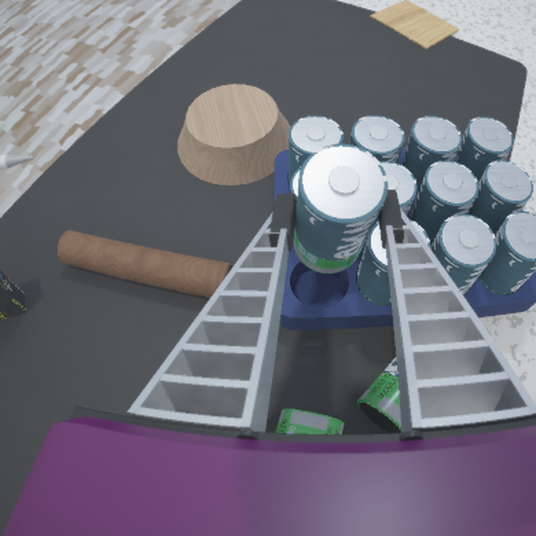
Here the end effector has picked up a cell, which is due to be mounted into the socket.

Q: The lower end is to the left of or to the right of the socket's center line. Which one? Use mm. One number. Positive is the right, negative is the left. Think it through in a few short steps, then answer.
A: Lower end at (327, 241), socket at (319, 281)
Gap along the axis ≈ 46.5 mm
Pushed straight in, it lands at (321, 281)
Its miss has a component of 1.8 px to the right
Scale that way ≈ 1.74 px/mm
Offset = 1.8 / 1.74 = 1.0 mm
Final answer: 1.0

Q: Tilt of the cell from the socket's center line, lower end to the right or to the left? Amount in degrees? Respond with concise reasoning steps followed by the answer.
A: Lower end at (327, 241)
50 mm back along its center line: (340, 194)
If it were straight, that would be at (336, 176)
The difference has a component of 5.9 px to the right
At about 2.57 px/mm, that's 5.9 / 2.57 = 2.3 mm
Its top leans asin(2.3 / 50) = 3° that way, so its lower end points to the left
Final answer: 3 deg left

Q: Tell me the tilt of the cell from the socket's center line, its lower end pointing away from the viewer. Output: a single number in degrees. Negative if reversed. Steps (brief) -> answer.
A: If it were straight, the cell would be seen about 31° from end-on
It's seen about 22° from end-on
Its top leans 31 - 22 = 9° toward the viewer, so its lower end points away from the viewer
Final answer: 9

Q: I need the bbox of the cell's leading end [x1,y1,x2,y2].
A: [293, 210, 360, 273]

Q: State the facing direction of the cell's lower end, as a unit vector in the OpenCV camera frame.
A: [0.00, 0.50, 0.87]

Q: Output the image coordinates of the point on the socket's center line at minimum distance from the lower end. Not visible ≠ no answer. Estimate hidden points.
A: (325, 240)
